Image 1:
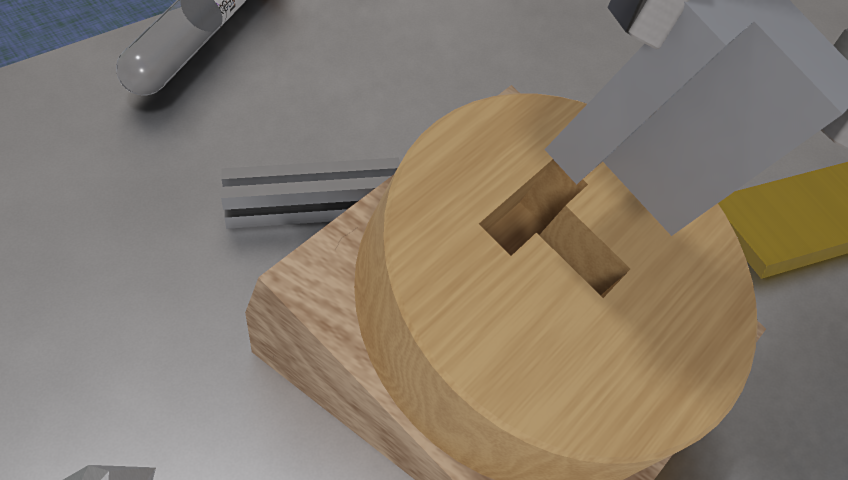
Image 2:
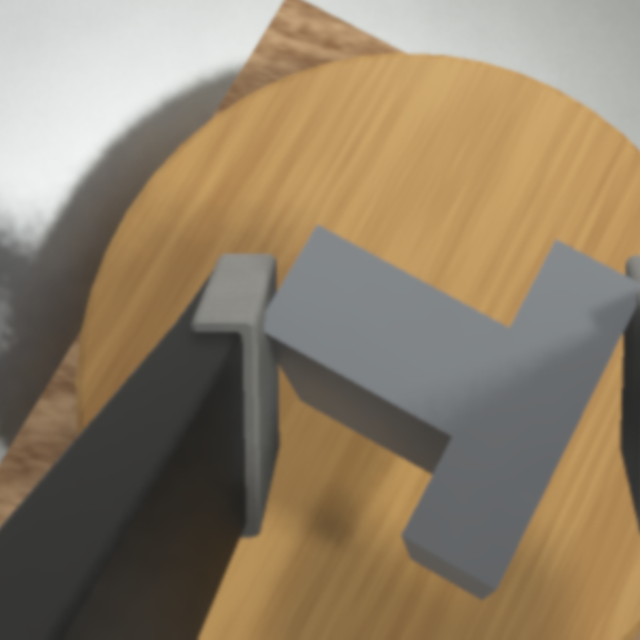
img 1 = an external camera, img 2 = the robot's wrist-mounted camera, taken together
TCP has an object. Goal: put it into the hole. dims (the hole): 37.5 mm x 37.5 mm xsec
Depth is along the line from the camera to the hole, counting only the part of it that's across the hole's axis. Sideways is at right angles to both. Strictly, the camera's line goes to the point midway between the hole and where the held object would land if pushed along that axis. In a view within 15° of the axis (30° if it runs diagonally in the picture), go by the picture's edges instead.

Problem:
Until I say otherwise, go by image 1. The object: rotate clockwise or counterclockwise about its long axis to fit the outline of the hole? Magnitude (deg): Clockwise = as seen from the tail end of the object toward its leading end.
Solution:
Counterclockwise, 1.1 degrees

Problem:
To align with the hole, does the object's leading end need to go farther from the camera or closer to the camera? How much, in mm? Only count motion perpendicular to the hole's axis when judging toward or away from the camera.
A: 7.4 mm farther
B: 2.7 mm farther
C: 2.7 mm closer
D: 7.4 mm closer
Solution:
D

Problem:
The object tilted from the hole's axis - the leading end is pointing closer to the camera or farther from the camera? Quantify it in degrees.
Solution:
Farther, 0.3 degrees

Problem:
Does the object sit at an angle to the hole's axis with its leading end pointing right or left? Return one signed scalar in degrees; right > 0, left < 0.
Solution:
-4.0

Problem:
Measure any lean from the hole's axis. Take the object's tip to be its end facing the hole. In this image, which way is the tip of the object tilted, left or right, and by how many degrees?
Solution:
Left, 4.0 degrees
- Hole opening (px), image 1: [567, 235]
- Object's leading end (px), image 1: [635, 168]
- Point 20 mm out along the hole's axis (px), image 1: [602, 199]
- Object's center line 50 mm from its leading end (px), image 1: [767, 54]
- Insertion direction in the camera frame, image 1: [-0.32, 0.46, 0.83]
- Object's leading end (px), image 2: [430, 419]
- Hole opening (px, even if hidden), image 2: [445, 397]
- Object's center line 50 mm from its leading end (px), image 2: [428, 363]
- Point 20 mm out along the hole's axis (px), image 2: [453, 383]
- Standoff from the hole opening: 28.7 mm
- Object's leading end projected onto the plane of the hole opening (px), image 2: [421, 436]
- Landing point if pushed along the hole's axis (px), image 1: [584, 222]

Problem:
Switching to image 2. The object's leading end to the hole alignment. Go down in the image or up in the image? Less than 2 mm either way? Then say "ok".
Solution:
Up
